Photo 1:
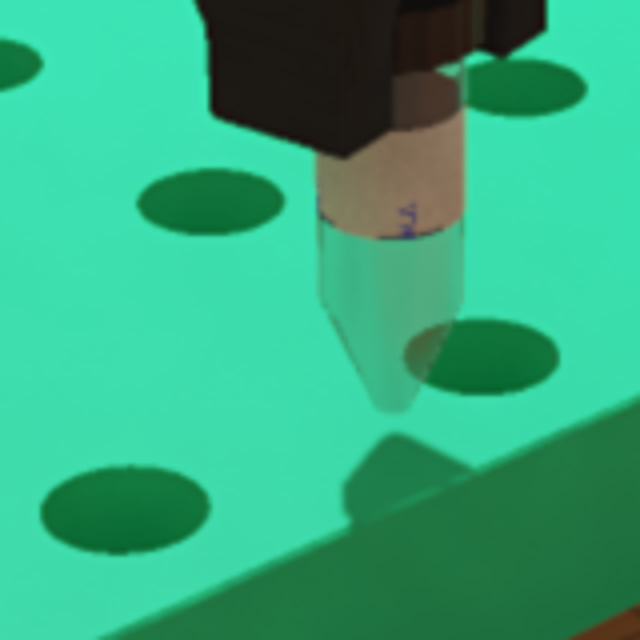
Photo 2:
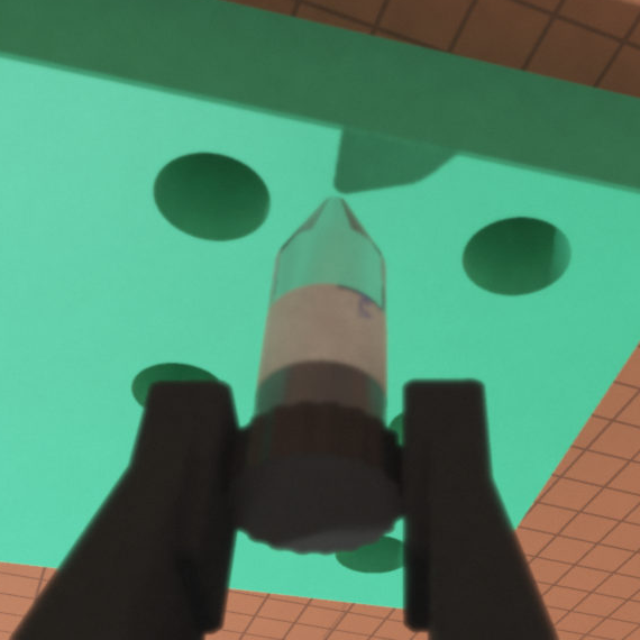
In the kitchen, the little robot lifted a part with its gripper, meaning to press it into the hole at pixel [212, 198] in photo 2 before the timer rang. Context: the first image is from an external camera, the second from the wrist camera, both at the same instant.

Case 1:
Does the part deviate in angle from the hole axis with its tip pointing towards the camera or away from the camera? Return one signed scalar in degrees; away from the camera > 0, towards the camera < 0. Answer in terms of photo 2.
2

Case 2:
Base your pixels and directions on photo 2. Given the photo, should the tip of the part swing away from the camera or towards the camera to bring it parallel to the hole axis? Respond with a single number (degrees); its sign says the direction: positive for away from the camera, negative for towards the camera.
-2

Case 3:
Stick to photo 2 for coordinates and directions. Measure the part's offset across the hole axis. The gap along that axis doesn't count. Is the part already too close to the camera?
Yes

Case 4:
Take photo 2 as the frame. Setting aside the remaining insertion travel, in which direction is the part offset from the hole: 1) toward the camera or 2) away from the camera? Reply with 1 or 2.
1

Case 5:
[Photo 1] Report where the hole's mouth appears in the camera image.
[481, 356]

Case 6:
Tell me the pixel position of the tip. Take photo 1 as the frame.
[392, 405]

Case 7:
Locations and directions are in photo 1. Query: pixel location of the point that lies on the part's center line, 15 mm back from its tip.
[391, 248]

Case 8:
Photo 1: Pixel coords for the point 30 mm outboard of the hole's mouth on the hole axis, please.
[479, 39]

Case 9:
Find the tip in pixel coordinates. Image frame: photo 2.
[334, 206]

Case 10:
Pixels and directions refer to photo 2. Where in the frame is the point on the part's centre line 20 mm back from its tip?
[326, 333]

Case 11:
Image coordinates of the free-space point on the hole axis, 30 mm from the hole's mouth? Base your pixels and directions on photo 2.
[160, 404]

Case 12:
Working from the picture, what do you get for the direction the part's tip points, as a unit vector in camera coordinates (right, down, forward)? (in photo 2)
[-0.02, -0.63, 0.78]

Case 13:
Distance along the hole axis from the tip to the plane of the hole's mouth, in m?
0.0025 m

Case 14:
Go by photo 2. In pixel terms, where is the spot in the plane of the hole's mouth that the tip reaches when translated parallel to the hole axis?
[336, 192]

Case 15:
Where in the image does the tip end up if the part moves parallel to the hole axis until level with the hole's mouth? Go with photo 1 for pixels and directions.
[393, 431]

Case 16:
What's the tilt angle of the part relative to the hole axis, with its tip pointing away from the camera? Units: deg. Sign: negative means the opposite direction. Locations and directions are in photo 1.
1

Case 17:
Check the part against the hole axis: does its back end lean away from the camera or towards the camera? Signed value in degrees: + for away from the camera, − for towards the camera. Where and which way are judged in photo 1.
-1

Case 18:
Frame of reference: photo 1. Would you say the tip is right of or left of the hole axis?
left
